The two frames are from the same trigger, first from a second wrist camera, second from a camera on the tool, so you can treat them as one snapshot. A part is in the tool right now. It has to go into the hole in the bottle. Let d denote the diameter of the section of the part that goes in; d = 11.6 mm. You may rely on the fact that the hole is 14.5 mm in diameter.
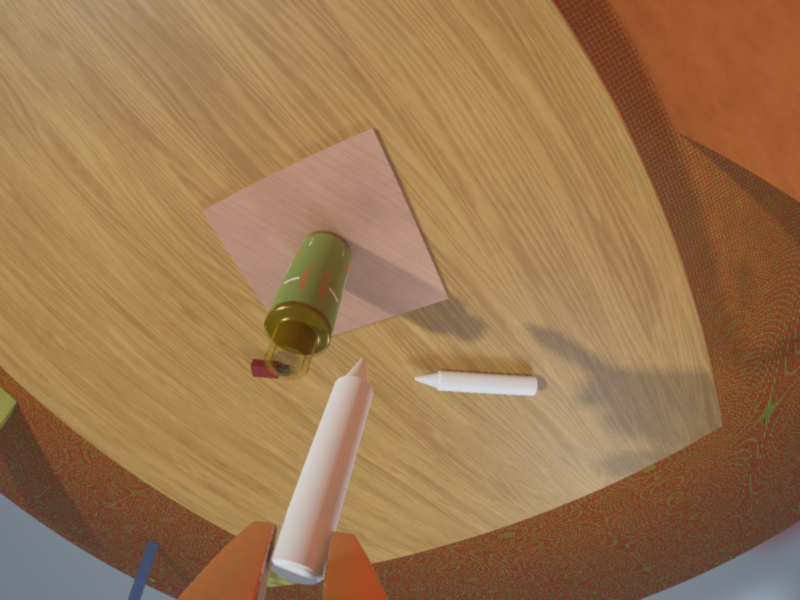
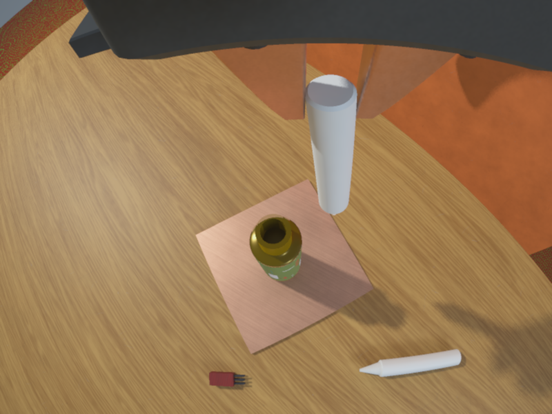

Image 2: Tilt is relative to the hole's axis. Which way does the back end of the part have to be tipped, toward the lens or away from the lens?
Toward the lens
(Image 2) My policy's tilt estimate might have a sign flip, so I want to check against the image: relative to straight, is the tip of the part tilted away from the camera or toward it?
The tip is tilted toward the camera.
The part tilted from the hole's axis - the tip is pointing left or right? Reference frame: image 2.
Right
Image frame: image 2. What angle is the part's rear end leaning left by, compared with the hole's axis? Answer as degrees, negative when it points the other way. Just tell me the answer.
7
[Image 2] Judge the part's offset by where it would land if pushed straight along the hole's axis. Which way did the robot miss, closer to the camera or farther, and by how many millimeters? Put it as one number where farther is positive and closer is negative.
+11.8 mm
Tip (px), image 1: [363, 360]
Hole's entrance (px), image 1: [286, 363]
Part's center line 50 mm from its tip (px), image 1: [331, 456]
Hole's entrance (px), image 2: [273, 231]
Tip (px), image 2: [333, 213]
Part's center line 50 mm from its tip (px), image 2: [333, 166]
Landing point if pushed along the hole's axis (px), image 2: [333, 215]
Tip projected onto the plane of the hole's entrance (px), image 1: [363, 356]
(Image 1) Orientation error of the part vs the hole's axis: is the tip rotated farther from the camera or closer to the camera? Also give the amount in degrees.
Farther, 1 degree
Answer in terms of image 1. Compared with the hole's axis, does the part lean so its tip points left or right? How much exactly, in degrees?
Right, 7 degrees
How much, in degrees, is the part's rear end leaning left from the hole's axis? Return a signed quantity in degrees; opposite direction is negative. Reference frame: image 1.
7
